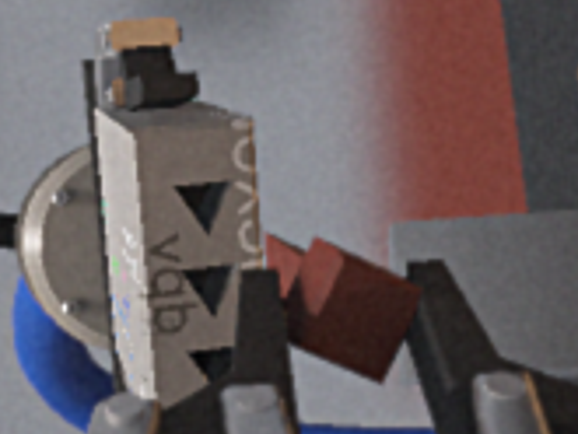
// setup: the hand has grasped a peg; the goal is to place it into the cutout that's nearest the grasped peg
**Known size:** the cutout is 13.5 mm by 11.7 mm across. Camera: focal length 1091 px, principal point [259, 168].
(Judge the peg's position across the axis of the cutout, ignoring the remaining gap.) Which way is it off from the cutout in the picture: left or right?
Right
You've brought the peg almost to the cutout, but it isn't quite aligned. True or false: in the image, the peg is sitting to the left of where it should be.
False
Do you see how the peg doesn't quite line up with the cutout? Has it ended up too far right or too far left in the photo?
It's ended up too far right.
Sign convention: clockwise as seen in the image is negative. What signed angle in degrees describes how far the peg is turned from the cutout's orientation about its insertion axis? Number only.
-30
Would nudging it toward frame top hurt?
No
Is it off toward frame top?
No
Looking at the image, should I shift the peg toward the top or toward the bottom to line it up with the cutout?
Shift it toward the top of the image.
